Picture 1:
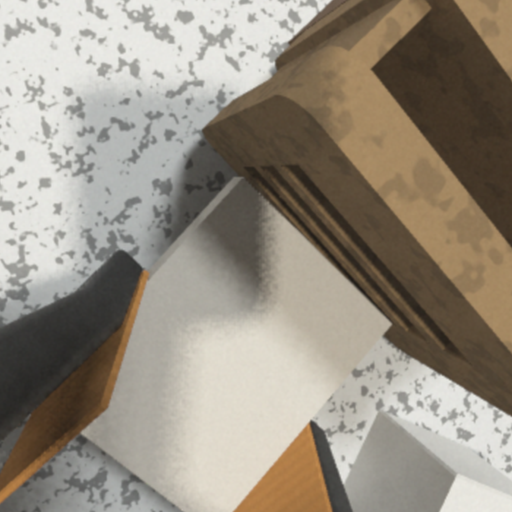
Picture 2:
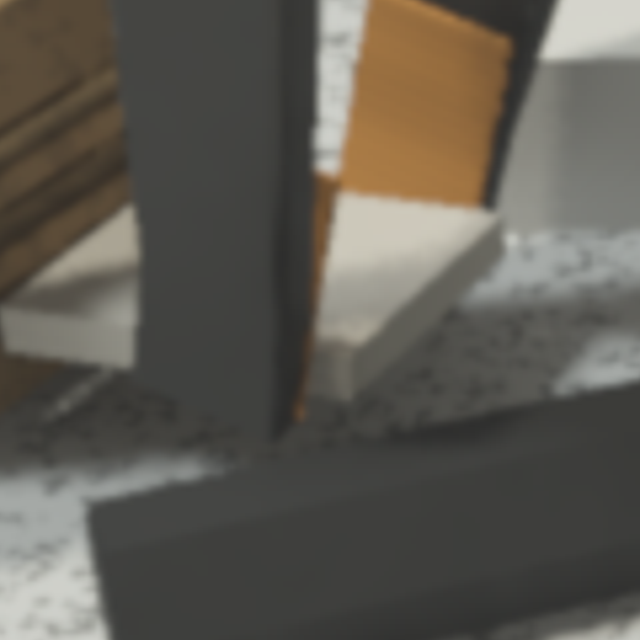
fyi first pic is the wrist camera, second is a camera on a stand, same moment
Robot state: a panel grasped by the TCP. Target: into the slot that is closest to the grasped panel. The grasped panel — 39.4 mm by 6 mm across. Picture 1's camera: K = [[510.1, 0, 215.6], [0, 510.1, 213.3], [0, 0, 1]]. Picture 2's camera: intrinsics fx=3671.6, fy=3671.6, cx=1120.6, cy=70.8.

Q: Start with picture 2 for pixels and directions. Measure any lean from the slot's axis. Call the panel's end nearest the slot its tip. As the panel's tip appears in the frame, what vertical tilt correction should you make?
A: Tip tilted up

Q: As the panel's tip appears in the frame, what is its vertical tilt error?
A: Tip tilted down

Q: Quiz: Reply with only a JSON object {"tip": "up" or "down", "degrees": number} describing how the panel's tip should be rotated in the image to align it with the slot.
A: {"tip": "up", "degrees": 2}

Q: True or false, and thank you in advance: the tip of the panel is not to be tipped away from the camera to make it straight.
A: False
